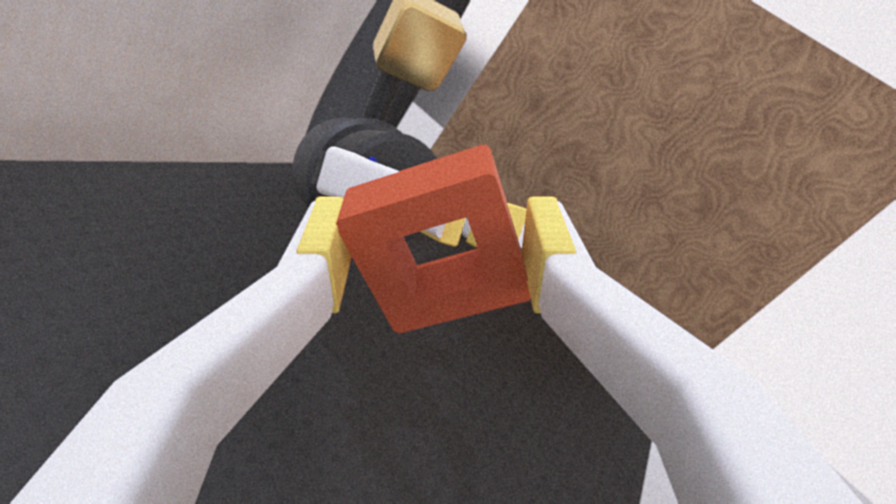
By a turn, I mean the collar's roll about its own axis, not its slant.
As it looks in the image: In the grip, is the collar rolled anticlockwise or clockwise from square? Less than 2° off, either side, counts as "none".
anticlockwise
